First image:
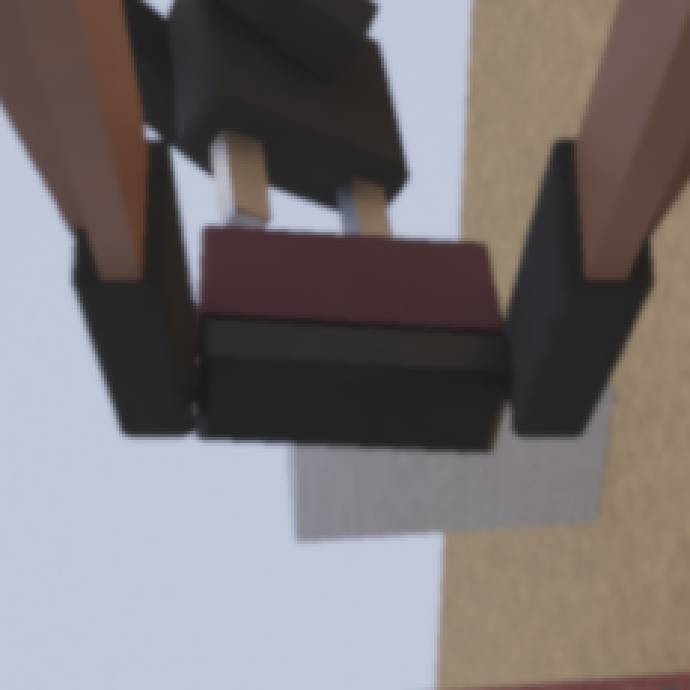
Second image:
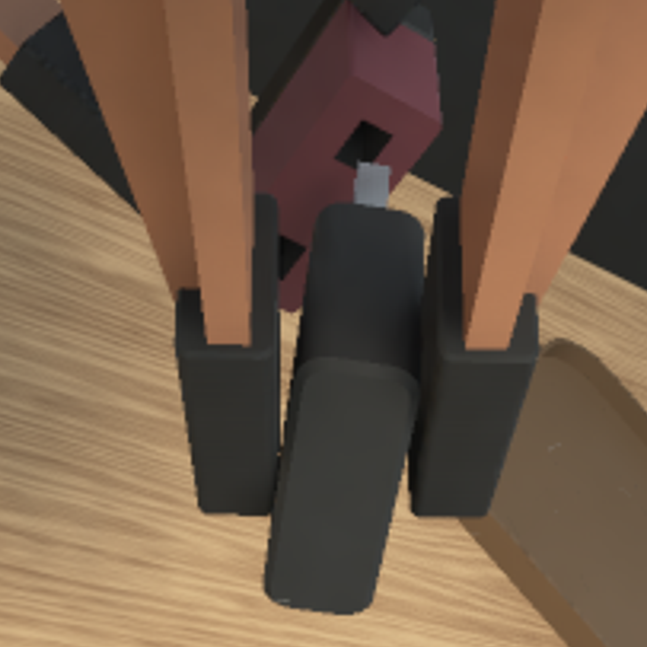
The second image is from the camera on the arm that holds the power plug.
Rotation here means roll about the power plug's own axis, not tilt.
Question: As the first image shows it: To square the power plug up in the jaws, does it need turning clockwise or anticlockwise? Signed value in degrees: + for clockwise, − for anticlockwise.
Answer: +7
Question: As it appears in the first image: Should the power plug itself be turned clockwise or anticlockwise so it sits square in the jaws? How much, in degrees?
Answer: clockwise, 7 degrees
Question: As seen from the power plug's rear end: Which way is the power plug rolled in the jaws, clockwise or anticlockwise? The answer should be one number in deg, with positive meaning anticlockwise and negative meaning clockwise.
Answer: -7
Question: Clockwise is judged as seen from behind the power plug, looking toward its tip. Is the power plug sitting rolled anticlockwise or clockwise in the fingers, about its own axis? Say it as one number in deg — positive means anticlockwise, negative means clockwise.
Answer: -7
